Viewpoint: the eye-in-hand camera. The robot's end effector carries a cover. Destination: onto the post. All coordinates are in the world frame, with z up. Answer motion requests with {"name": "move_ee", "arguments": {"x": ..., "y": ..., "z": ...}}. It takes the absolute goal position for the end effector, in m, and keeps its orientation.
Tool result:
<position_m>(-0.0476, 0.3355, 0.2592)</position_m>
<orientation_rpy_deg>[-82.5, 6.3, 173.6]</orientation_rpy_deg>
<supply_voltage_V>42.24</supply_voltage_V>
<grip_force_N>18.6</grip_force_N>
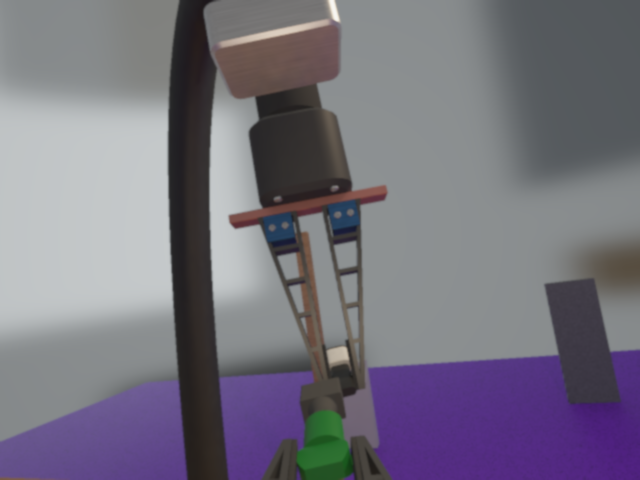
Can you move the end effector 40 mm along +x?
{"name": "move_ee", "arguments": {"x": -0.0076, "y": 0.3355, "z": 0.2592}}
